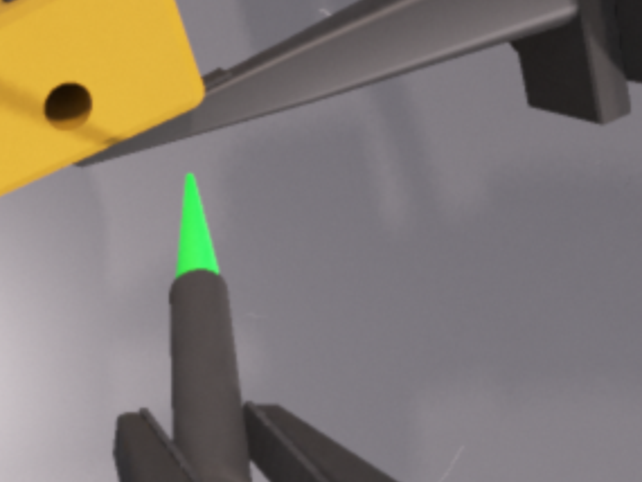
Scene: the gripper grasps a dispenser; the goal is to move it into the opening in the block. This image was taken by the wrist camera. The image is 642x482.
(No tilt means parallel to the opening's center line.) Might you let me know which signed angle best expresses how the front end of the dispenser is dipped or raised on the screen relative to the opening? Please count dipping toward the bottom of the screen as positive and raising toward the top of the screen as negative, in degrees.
-5°

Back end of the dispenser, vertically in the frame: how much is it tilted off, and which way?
5°, down

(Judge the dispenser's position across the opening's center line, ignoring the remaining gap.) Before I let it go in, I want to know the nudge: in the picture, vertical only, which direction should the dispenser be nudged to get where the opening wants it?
Up

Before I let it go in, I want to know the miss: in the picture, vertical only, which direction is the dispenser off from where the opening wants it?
Down

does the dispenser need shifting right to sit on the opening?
no

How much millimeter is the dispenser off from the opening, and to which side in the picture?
24.3 mm to the right

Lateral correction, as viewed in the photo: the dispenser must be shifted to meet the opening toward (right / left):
Left

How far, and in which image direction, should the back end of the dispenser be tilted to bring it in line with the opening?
9° to the right
